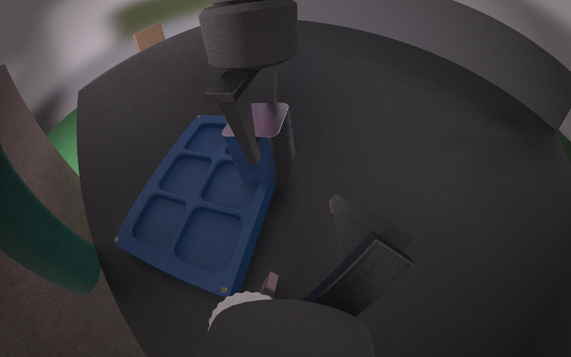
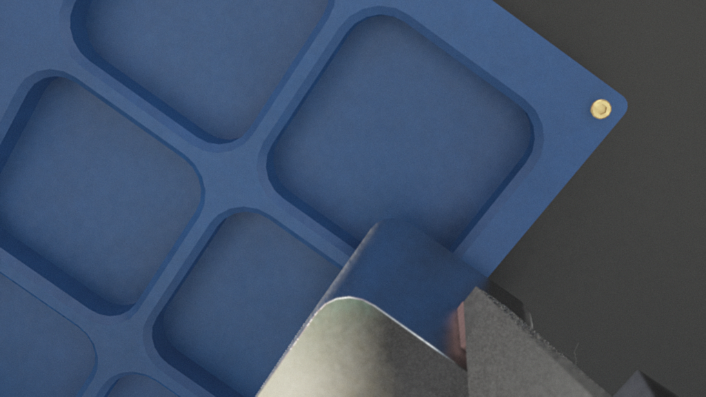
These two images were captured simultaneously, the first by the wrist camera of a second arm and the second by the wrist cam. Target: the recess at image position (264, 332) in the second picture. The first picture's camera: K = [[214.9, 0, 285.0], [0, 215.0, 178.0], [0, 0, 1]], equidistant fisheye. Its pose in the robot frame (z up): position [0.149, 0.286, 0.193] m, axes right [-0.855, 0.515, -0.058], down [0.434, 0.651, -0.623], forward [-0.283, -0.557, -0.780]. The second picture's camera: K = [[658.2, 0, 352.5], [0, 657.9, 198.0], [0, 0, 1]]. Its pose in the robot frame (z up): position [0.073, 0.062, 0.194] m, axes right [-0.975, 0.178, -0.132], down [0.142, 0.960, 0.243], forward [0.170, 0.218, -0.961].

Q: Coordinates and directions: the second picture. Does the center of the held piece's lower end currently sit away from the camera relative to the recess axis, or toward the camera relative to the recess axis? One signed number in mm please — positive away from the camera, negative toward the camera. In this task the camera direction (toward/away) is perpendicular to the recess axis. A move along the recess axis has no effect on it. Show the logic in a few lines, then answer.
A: The second picture: leading end at (410, 331), recess at (264, 332)
The first picture: leading end at (268, 164), recess at (231, 180)
Let g be the gap along the axis, d the offset away from the second picture's camera, and s the offset to the right in the second picture
s ≈ 38.6 mm
In the second picture it looks -20.0 mm out along the axis: 0.5 g + 0.85 d - 0.17 s = -20.0
In the first picture it looks 1.2 mm out along the axis: 0.66 g - 0.69 d - 0.3 s = 1.2
Solving: g = 1.8 mm, d = -16.8 mm
Answer: -16.8

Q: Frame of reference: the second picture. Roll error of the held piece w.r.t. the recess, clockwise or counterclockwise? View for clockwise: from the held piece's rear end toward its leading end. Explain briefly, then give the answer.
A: Across its leading end, its midline runs from (335, 278) to (486, 385)
Matched to the recess, that would run from (336, 276) to (485, 387)
So it's rolled about 2° counterclockwise
Answer: Counterclockwise

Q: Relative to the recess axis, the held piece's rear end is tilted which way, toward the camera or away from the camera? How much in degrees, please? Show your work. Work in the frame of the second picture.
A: Leading end at (410, 331)
30 mm back along its center line: (396, 383)
If it were straight, that would be at (404, 388)
The difference has a component of 1.6 px toward the camera
At about 3.86 px/mm, that's 1.6 / 3.86 = 0.4 mm
Its rear end leans asin(0.4 / 30) = 1° that way, so its leading end points away from the camera
Answer: Toward, 1 degree

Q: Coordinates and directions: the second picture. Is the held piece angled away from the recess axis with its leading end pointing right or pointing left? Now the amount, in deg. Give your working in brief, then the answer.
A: Leading end at (410, 331)
30 mm back along its center line: (396, 383)
If it were straight, that would be at (404, 388)
The difference has a component of 8.6 px left
At about 4.33 px/mm, that's 8.6 / 4.33 = 2.0 mm
Its rear end leans asin(2.0 / 30) = 4° that way, so its leading end points right
Answer: Right, 4 degrees

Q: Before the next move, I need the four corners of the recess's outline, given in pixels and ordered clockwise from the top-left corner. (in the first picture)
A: (219, 157), (265, 164), (247, 209), (197, 197)

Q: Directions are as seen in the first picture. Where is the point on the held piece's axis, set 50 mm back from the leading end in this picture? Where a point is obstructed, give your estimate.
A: (258, 127)

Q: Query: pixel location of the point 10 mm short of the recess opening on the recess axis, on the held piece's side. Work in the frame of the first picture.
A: (229, 174)

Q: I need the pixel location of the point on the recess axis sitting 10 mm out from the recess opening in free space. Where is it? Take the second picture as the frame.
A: (255, 348)

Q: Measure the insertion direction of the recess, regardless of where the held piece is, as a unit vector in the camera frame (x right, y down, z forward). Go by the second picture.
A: [0.13, -0.24, 0.96]

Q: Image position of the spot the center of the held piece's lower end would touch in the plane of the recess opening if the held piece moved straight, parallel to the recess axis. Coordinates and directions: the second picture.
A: (410, 328)

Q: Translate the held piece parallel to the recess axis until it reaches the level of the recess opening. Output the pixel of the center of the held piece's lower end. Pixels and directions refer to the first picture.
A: (268, 165)

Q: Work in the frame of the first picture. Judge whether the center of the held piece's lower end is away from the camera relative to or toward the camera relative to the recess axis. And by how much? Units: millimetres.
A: Away, 5.8 mm

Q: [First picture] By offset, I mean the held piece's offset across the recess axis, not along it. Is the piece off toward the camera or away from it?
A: away
